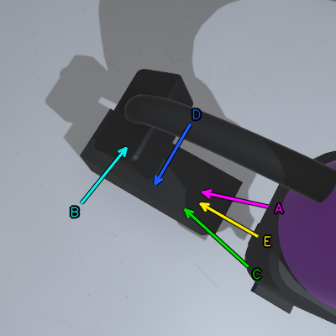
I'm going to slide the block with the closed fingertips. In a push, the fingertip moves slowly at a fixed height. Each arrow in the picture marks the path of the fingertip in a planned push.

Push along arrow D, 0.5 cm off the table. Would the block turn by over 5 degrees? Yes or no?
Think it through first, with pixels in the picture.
The push goes from [189, 124] to [155, 183].
In the picture, it goes mostly down.
The center of mass is at [158, 176]. Projected to the push's height, it's at [157, 180].
The push's line passes through the center of mass.
Pushing down, through the center of mass, slides it with almost no turn.
Answer: No
